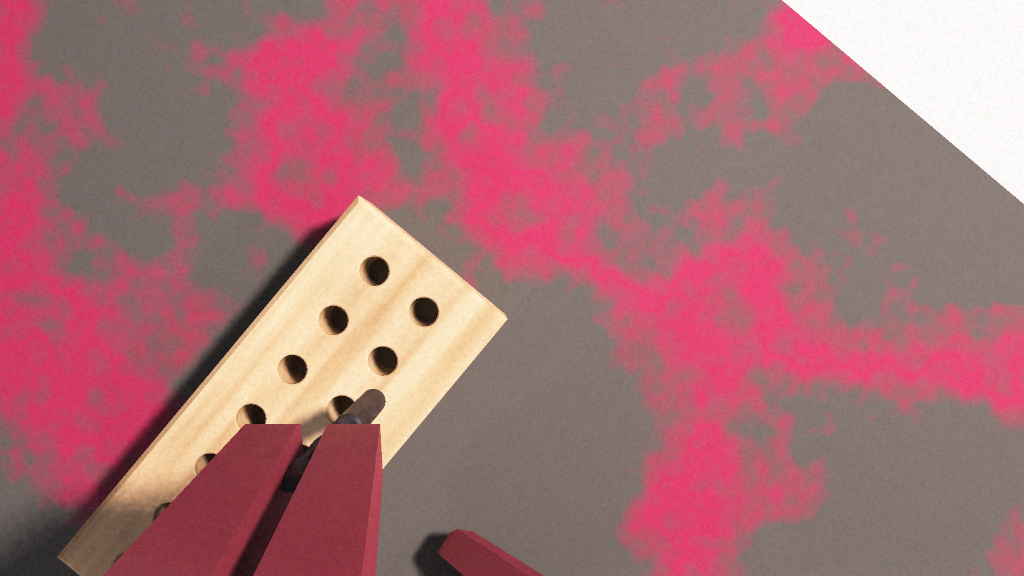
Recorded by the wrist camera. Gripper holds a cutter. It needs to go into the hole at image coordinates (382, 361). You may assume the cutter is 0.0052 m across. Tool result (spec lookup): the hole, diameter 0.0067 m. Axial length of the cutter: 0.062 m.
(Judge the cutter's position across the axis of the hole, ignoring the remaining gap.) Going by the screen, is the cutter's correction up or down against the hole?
The correction is up on the screen.
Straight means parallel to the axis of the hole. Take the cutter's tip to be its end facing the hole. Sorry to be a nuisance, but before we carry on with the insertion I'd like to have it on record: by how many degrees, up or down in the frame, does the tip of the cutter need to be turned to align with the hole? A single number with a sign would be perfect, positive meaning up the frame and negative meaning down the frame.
-1.6°
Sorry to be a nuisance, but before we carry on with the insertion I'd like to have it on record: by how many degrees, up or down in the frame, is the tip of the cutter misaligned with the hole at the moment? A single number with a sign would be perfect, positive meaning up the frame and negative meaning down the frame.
+1.6°
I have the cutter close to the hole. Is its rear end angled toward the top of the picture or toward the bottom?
Bottom
